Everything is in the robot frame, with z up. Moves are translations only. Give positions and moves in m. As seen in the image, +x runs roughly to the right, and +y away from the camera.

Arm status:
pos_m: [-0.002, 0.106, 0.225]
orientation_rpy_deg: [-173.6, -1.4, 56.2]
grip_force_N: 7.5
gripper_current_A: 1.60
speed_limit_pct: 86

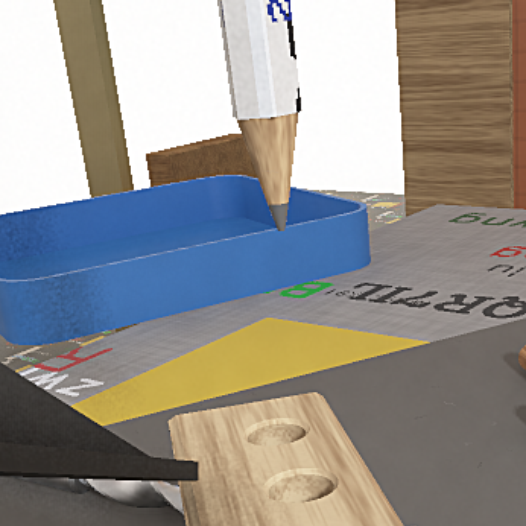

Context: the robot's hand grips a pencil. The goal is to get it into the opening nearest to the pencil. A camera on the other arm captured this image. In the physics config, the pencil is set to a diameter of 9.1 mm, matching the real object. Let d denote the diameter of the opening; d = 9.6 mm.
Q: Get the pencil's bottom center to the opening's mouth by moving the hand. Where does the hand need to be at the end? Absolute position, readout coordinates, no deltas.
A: [-0.003, 0.107, 0.188]
